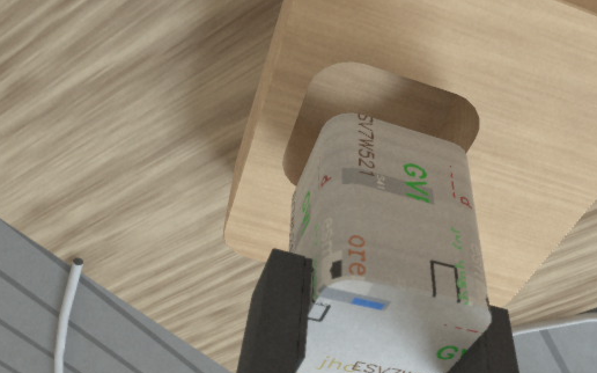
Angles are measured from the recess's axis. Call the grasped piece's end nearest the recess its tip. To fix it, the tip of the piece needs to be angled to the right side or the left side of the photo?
It needs to be angled to the right side.
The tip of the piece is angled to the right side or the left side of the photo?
It is angled to the left side.
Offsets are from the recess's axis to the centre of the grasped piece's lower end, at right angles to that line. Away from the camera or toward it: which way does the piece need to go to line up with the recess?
away
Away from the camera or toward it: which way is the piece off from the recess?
toward
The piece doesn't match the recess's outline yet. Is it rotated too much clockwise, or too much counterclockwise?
It's rotated too much clockwise.
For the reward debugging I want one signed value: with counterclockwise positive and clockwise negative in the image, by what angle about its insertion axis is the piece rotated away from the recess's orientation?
-1.7°
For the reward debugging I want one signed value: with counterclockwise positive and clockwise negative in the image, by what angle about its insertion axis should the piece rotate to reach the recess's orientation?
1.7°
